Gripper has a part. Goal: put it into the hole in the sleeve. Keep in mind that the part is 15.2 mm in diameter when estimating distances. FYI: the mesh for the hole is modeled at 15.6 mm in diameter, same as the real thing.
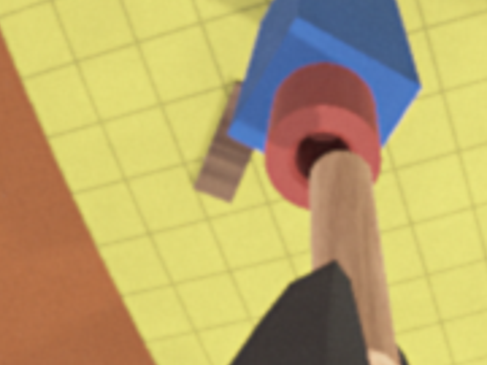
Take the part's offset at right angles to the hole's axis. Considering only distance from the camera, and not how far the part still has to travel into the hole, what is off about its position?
It is too close to the camera
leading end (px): [341, 178]
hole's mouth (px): [322, 160]
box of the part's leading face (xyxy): [310, 151, 371, 205]
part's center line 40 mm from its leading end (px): [347, 267]
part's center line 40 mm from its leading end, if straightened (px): [343, 266]
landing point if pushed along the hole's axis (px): [340, 150]
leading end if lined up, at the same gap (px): [322, 189]
